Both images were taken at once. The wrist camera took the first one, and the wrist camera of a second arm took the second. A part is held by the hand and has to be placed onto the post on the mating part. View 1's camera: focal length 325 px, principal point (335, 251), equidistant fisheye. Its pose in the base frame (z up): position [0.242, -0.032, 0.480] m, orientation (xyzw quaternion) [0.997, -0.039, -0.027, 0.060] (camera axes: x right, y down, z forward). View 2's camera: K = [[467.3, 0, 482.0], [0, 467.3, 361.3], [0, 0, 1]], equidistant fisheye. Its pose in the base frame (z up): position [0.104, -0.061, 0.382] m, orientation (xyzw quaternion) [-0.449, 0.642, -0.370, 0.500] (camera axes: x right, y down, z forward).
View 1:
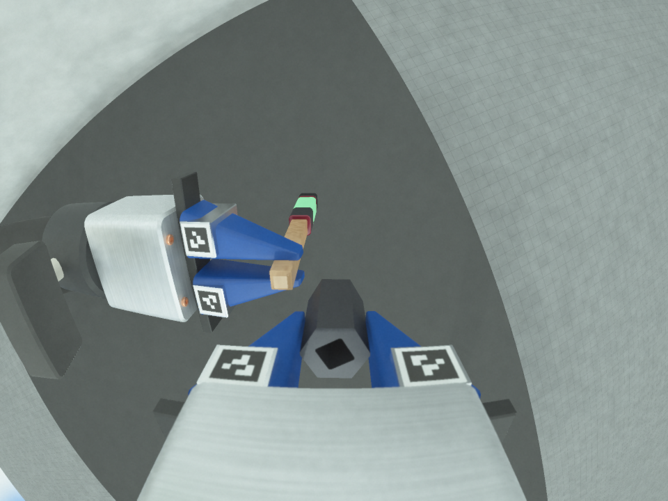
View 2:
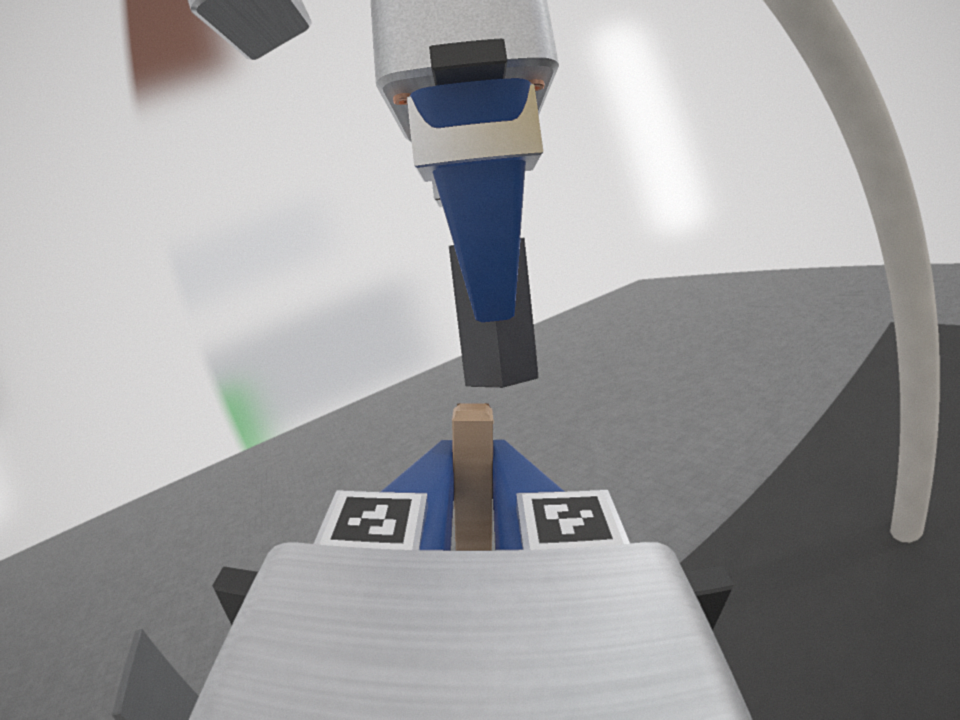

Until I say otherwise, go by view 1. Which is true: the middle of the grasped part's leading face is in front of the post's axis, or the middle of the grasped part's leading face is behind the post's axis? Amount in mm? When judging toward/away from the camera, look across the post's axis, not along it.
Behind, 3.2 mm

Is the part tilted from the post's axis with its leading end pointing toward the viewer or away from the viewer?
Away

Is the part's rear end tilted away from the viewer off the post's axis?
No

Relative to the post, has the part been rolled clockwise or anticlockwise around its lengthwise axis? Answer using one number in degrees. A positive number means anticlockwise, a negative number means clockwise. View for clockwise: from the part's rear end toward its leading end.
+29.0

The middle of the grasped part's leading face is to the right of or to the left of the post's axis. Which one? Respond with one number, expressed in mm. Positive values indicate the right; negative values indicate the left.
+24.5

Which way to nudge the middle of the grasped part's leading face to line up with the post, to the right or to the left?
Left

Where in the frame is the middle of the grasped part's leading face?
(335, 300)

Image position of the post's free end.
(280, 282)

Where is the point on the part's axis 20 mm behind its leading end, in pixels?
(335, 325)

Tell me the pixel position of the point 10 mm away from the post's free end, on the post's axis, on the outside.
(276, 295)

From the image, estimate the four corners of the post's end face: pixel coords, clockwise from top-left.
(270, 274), (288, 274), (290, 290), (272, 290)

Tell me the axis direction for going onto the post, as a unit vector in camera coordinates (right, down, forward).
[0.02, -0.42, 0.91]

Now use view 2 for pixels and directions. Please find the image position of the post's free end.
(472, 407)

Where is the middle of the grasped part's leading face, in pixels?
(501, 378)

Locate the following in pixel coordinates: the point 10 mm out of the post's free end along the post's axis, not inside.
(472, 366)

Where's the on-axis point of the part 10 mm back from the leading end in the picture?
(497, 343)

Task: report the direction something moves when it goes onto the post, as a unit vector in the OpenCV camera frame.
[0.00, 0.98, 0.21]

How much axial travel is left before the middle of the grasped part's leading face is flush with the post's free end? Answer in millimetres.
1.3 mm

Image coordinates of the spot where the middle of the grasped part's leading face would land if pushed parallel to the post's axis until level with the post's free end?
(501, 382)

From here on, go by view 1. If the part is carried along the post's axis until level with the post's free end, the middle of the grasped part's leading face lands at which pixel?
(335, 298)

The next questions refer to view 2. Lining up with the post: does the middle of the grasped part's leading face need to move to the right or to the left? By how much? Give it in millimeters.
Left, 7.4 mm

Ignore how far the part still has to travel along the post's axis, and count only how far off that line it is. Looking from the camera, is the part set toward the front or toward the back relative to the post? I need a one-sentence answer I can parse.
It is set toward the back.
